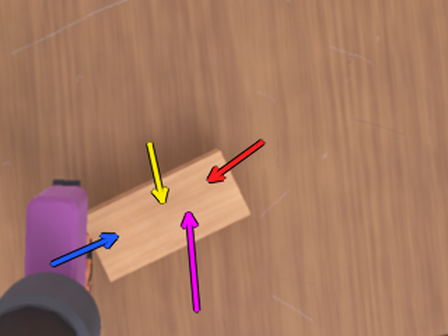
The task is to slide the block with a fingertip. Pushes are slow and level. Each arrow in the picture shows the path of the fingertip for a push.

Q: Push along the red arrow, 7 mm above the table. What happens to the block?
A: It slides along with almost no turn.
